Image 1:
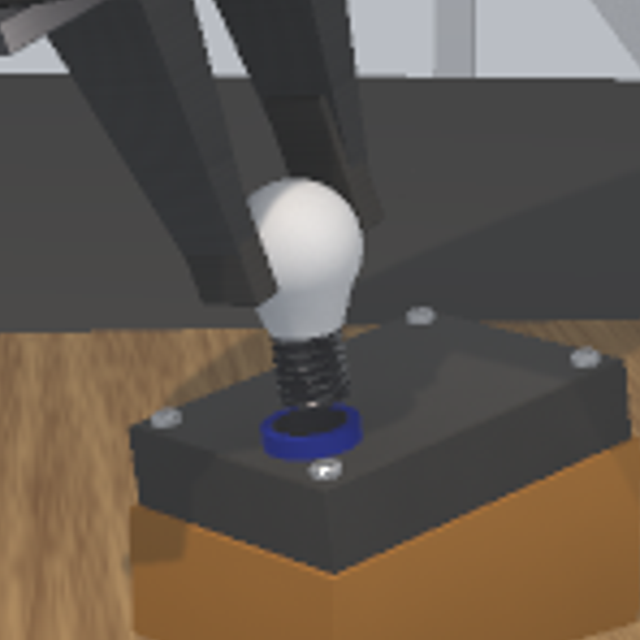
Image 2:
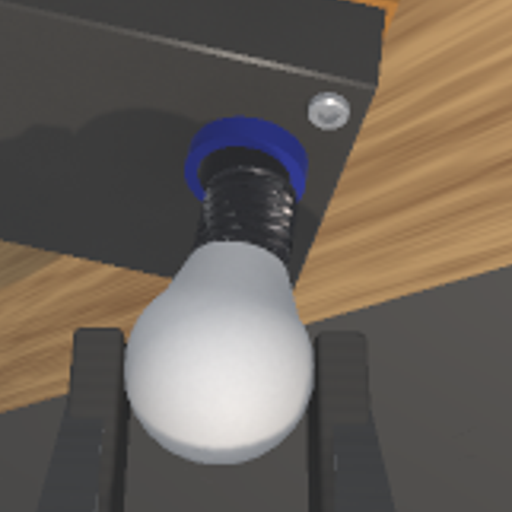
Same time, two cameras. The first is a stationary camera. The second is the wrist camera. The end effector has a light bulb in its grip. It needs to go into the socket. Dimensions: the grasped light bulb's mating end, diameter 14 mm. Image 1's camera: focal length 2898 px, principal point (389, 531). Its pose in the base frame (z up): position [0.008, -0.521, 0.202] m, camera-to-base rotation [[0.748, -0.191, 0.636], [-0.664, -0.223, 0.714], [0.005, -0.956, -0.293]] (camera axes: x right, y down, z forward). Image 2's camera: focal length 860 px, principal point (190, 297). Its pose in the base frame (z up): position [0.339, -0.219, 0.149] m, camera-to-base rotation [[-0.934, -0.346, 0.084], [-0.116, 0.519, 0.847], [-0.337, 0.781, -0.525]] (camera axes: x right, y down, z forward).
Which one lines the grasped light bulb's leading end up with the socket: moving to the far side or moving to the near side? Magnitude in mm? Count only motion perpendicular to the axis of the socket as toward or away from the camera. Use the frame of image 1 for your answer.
4 mm to the far side
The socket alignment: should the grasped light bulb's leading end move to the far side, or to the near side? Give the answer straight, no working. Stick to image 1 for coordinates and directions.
Far side
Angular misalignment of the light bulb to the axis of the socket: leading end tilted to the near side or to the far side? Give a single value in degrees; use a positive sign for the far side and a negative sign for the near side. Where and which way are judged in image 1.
0.0
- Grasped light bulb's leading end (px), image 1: (315, 397)
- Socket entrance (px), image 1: (310, 421)
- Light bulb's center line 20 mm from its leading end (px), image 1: (301, 295)
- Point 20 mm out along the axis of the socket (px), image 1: (297, 321)
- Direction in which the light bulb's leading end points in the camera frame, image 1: [0.11, 0.91, 0.39]
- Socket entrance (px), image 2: (243, 179)
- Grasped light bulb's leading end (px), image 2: (252, 195)
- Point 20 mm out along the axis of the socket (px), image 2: (222, 284)
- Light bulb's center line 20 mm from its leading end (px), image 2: (230, 307)
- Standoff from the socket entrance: 6 mm
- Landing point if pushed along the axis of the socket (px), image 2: (259, 163)
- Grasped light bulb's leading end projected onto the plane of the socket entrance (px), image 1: (319, 428)
